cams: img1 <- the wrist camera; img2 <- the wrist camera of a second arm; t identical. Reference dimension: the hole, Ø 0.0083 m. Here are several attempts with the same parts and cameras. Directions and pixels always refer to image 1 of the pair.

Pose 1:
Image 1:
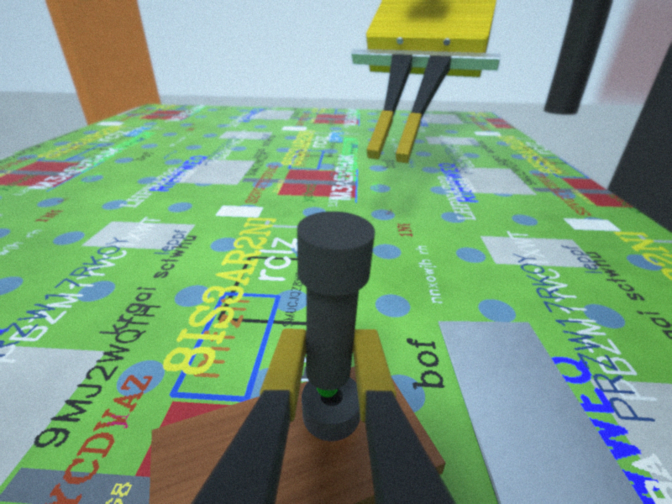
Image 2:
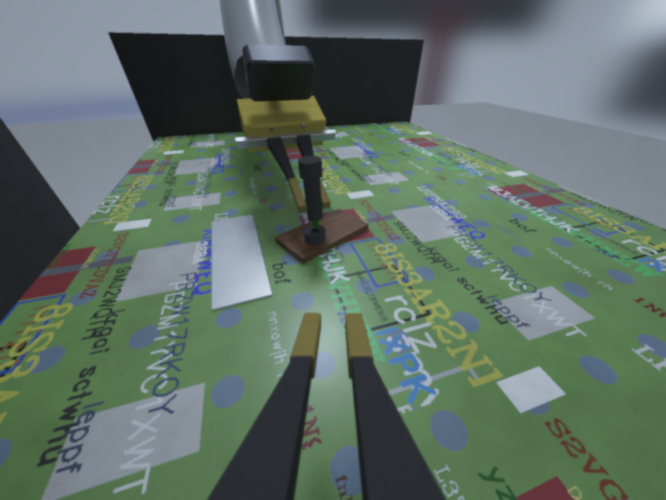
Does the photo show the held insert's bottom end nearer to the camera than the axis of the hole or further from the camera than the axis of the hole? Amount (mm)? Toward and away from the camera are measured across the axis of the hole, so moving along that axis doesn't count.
nearer, 1 mm

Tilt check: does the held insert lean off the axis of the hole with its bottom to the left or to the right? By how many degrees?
left, 2°

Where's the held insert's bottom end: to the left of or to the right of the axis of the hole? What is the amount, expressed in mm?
left, 2 mm

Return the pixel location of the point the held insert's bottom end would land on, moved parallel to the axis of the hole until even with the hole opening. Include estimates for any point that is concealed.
(327, 397)

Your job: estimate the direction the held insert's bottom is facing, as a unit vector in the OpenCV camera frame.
[-0.05, 0.84, 0.54]

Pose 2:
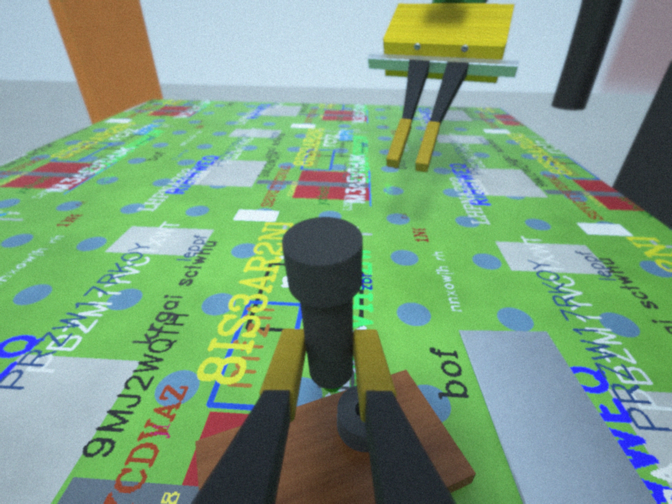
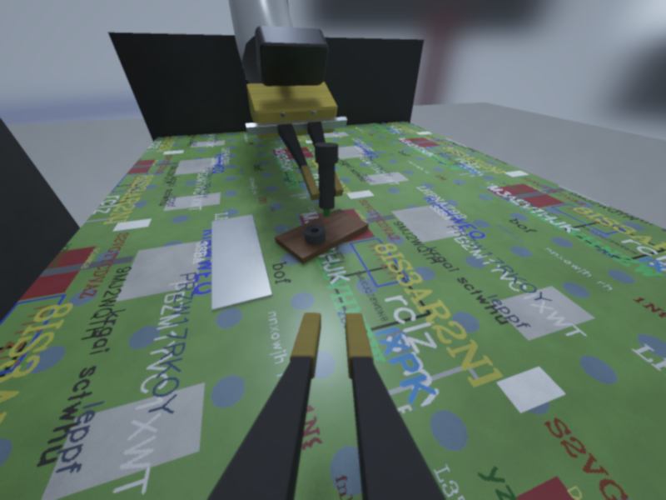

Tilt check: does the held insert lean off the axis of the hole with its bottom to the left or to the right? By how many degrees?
right, 2°

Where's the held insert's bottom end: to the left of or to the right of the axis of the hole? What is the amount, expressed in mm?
left, 13 mm

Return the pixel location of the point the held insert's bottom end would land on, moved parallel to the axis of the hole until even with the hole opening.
(332, 407)

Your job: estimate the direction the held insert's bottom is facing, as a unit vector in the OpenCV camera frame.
[0.03, 0.78, 0.62]

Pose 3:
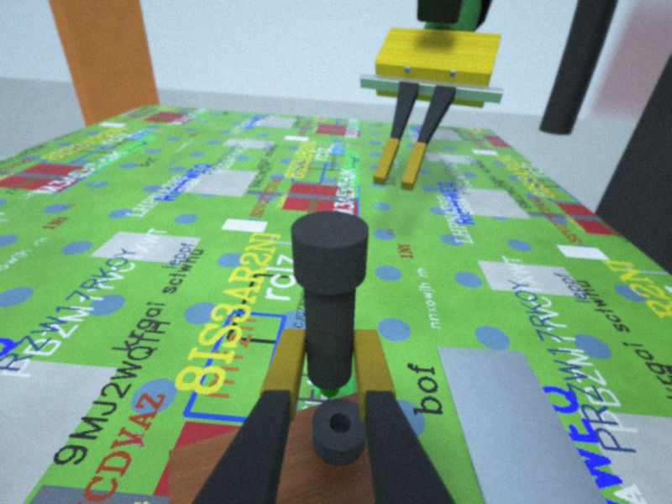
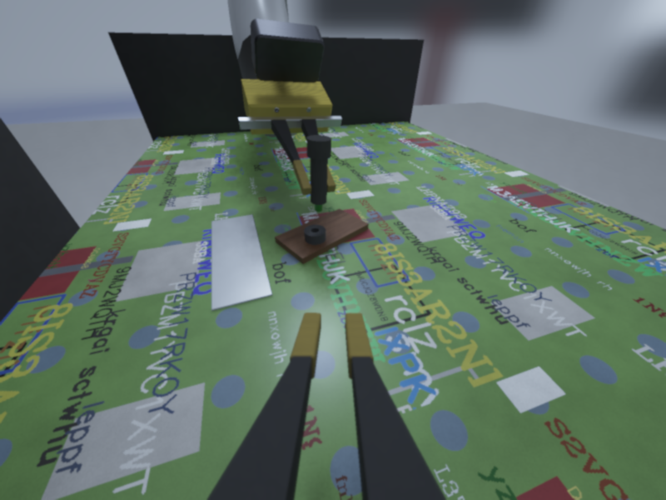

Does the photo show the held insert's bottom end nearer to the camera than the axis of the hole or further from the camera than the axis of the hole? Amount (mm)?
nearer, 1 mm

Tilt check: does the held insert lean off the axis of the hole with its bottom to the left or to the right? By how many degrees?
right, 3°

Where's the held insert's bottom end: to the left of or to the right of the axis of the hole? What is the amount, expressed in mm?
left, 5 mm

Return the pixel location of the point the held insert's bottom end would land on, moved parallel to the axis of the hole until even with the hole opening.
(327, 424)

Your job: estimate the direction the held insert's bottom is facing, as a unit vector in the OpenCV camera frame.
[-0.01, 0.85, 0.53]

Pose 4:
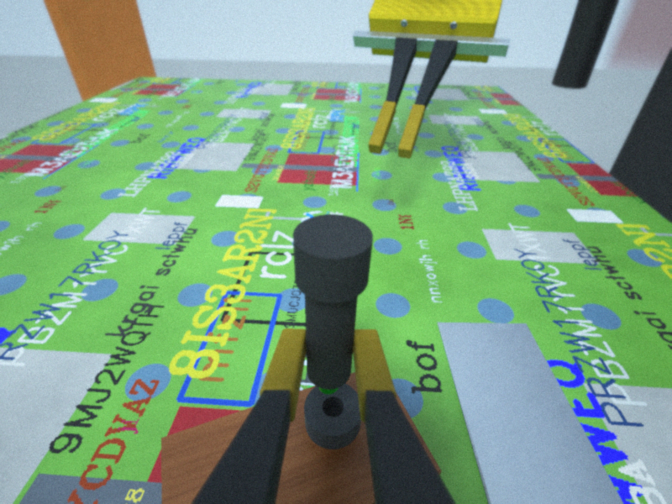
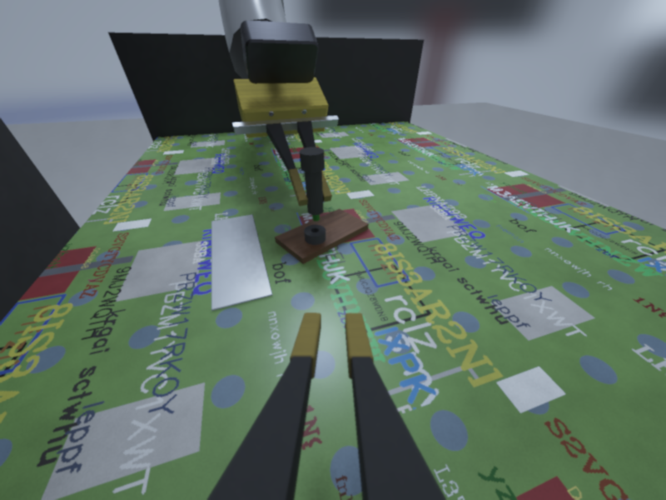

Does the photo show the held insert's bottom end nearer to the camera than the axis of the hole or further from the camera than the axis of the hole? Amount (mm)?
further, 1 mm

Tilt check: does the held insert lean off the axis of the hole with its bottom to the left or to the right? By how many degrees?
left, 1°

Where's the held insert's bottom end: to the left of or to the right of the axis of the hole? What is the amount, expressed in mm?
left, 2 mm

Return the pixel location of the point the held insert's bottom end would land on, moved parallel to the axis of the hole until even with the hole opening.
(328, 404)

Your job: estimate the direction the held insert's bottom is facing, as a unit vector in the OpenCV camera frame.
[-0.03, 0.81, 0.59]

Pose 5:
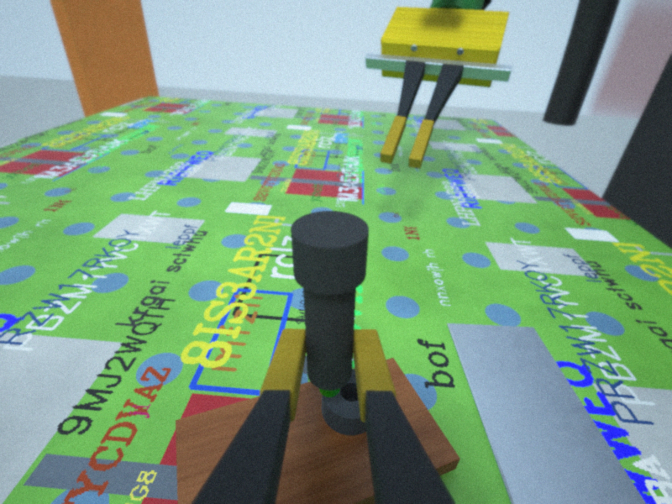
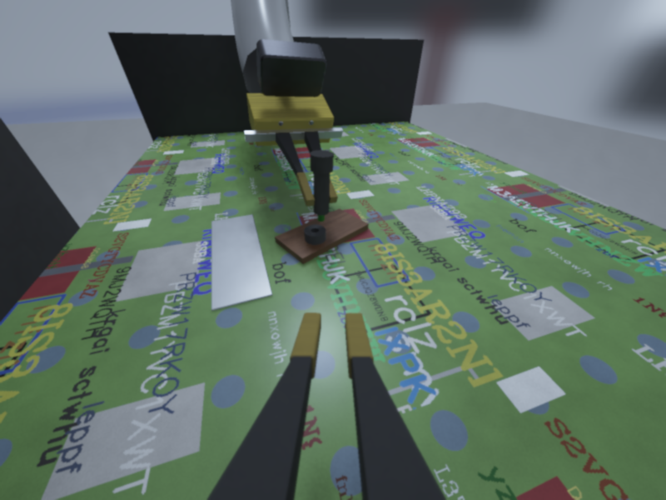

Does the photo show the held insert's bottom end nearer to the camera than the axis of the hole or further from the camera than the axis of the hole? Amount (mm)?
nearer, 5 mm

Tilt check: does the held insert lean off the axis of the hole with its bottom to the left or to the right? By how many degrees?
right, 2°

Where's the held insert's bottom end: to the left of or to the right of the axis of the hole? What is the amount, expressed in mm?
left, 8 mm

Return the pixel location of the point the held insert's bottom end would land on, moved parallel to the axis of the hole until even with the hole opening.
(328, 402)

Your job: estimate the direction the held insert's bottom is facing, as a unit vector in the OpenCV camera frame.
[-0.01, 0.85, 0.53]
